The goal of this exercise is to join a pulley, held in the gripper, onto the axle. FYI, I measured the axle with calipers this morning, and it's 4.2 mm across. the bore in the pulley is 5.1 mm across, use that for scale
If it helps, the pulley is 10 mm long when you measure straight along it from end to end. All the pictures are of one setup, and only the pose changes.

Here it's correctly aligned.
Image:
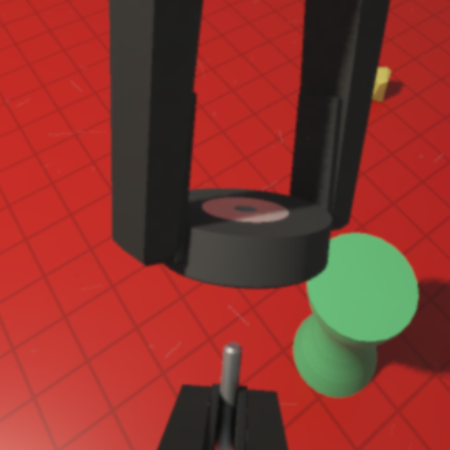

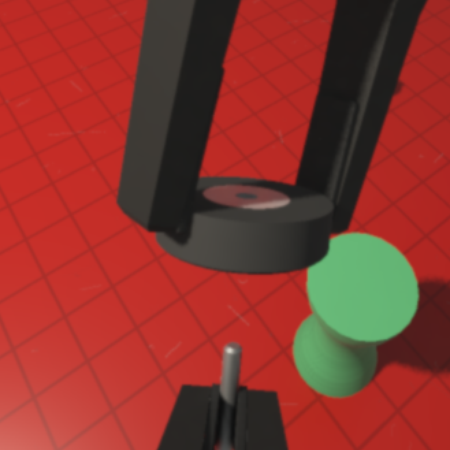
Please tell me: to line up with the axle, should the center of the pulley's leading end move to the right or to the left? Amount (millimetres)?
0.0 mm
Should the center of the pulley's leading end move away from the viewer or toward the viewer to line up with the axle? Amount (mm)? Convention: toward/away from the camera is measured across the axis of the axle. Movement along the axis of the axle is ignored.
0.0 mm
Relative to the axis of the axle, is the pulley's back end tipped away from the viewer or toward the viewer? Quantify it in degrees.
0 deg
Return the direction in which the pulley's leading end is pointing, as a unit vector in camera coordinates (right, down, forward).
[-0.09, 0.99, 0.06]

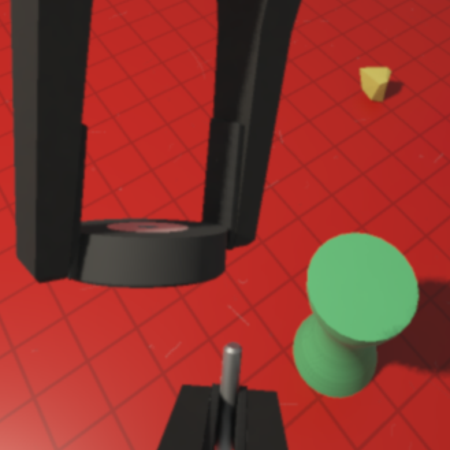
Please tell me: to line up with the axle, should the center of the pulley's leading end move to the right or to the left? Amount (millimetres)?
right, 21.4 mm
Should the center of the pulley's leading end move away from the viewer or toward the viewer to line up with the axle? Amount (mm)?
toward, 11.2 mm
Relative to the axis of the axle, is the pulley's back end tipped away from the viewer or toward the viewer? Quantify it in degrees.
away, 11 deg
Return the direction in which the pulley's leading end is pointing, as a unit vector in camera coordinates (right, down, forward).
[-0.04, 0.99, -0.13]

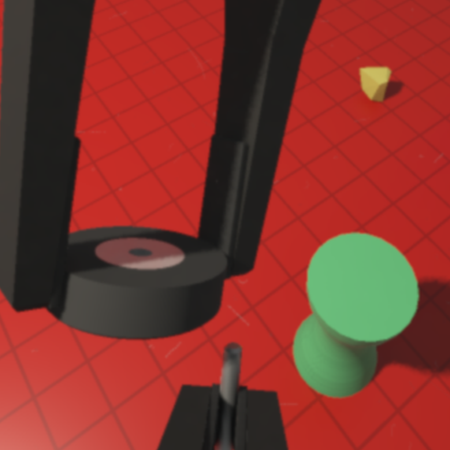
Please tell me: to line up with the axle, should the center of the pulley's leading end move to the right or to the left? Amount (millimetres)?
right, 22.4 mm
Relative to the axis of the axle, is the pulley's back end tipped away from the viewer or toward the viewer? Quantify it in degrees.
away, 1 deg
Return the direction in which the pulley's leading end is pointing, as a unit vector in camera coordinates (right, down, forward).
[-0.14, 0.99, 0.03]

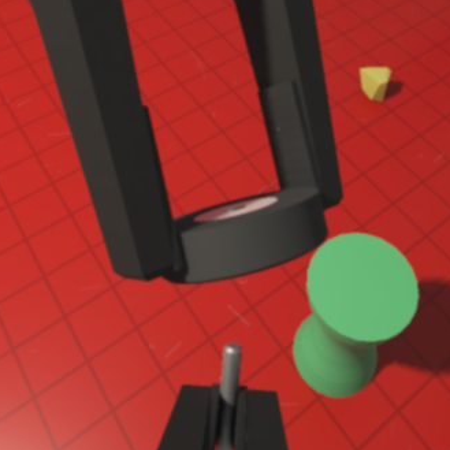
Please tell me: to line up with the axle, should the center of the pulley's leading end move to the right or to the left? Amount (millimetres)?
left, 1.1 mm
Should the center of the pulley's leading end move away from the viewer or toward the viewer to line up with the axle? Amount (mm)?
toward, 0.9 mm
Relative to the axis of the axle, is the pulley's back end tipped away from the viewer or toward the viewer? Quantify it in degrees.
away, 7 deg
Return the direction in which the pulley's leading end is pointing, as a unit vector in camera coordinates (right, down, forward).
[0.23, 0.97, -0.06]
